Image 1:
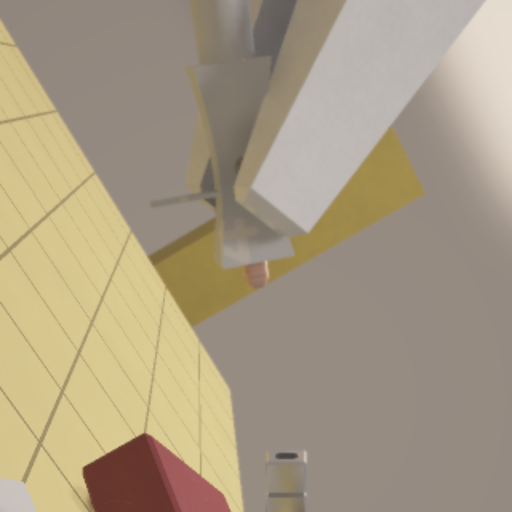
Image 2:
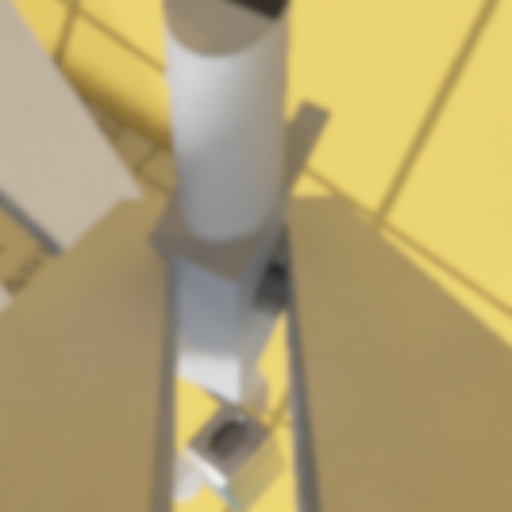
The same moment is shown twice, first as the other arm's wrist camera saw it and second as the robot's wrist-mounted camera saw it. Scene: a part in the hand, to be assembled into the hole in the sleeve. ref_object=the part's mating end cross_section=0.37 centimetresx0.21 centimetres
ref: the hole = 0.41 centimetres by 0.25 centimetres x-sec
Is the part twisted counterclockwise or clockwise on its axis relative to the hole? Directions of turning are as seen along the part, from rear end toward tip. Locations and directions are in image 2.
Counterclockwise
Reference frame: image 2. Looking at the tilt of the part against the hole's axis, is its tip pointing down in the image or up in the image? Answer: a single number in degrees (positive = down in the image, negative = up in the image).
+5
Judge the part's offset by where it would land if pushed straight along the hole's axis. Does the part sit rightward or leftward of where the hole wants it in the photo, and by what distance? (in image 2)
Rightward, 2.7 mm
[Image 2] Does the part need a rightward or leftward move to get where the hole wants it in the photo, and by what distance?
Leftward, 2.7 mm
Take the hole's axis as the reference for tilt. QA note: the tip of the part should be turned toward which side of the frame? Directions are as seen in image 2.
Right
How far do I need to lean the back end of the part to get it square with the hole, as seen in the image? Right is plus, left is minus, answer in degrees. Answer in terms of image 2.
-4°
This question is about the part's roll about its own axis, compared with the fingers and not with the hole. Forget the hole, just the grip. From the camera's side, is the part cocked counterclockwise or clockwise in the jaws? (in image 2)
clockwise
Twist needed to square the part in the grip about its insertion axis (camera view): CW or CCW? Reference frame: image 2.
CCW
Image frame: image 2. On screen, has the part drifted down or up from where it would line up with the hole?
Up
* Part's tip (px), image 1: [258, 287]
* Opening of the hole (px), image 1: [286, 455]
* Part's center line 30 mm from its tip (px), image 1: [230, 84]
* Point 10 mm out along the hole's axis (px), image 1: [285, 400]
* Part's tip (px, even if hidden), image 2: [233, 336]
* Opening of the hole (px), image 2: [228, 438]
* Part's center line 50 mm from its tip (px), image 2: [229, 80]
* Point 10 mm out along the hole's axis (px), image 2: [218, 420]
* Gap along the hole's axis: 29.1 mm
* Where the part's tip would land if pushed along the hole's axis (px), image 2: [258, 400]
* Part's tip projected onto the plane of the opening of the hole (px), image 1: [260, 456]
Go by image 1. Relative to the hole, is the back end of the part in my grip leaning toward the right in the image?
No
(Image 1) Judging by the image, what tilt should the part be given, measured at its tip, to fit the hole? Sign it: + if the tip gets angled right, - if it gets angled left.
-7°
